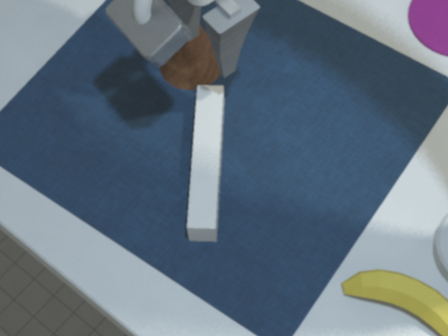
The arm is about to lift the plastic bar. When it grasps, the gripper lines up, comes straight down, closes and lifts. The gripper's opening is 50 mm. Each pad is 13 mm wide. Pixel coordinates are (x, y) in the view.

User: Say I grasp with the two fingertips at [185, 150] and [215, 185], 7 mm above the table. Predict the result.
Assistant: A finger hits the plastic bar on the way in.
